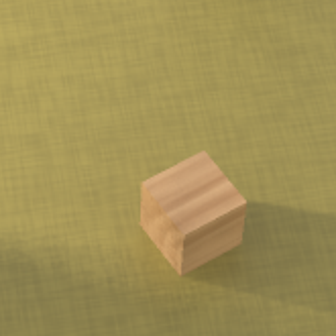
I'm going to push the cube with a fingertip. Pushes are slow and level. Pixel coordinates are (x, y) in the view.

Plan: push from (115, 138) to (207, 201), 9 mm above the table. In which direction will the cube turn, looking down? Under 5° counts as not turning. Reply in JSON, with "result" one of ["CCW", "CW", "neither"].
{"result": "CW"}
